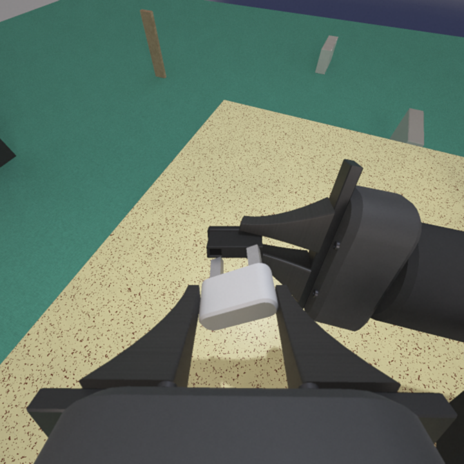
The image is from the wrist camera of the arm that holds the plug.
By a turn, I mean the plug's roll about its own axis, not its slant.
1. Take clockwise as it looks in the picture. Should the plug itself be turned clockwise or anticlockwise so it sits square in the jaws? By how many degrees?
23° clockwise
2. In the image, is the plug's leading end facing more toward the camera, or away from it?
Away
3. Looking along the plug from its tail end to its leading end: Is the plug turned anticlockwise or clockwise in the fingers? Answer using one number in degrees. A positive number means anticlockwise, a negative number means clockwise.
23
